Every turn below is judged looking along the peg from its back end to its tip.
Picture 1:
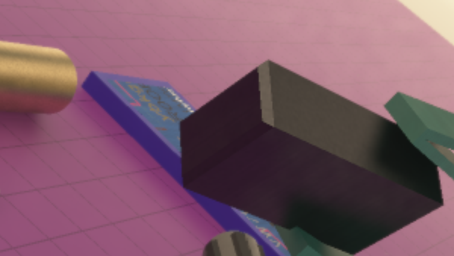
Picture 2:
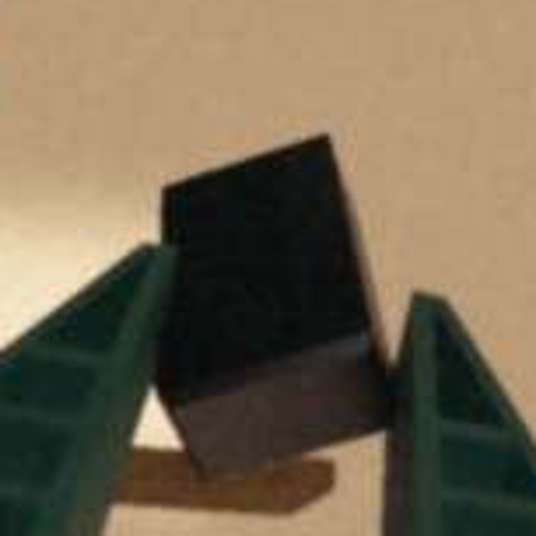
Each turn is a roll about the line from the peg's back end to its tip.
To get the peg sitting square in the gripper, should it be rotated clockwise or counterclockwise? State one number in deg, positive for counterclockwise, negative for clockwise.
-26
